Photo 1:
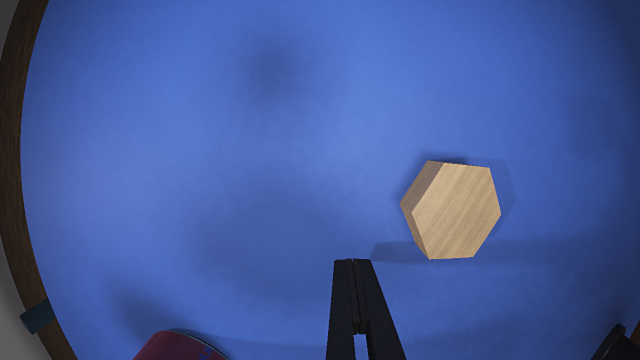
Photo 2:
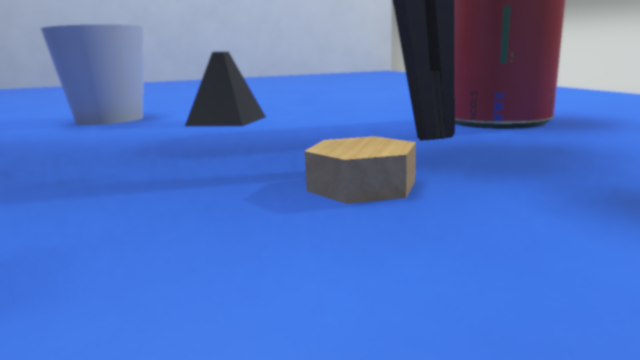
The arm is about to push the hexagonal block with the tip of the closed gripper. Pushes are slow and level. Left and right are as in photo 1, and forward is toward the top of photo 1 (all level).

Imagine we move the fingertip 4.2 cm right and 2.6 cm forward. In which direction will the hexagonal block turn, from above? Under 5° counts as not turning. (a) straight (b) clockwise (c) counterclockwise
b
